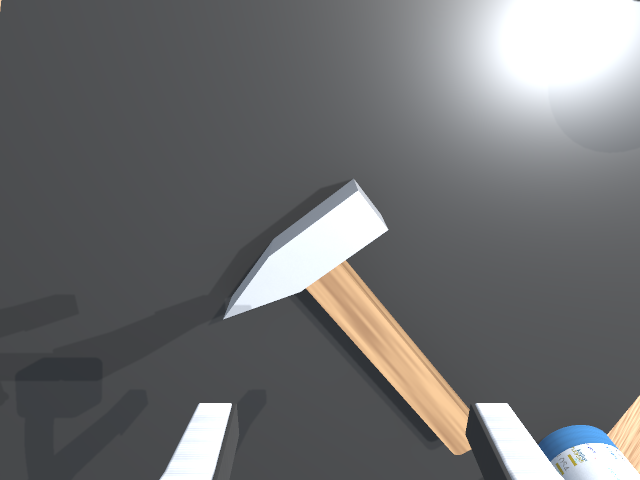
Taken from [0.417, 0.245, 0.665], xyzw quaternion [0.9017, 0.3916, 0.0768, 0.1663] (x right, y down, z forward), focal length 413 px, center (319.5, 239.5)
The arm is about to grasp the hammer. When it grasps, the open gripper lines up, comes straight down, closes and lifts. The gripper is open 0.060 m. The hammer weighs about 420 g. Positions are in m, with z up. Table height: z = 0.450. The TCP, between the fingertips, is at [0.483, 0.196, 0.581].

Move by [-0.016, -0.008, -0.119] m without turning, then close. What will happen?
A finger hits the hammer on the way in.

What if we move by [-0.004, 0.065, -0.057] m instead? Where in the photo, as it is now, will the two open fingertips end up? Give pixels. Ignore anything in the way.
[384, 188] and [556, 189]

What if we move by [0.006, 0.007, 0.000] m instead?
[273, 416] and [503, 416]
